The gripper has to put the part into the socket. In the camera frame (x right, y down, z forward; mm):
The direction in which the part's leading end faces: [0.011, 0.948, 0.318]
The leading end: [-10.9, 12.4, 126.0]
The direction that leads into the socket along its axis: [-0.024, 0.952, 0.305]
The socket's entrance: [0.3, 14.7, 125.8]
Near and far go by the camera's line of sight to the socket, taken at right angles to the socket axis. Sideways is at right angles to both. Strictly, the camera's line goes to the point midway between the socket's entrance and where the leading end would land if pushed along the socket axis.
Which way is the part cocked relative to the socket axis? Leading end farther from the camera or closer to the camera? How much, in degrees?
Farther, 0.7°

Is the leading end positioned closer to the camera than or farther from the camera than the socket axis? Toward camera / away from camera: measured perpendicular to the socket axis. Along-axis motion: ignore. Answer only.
Farther

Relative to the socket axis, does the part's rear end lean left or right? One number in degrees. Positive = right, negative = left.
-2.0

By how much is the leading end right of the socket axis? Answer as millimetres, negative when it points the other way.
-11.2
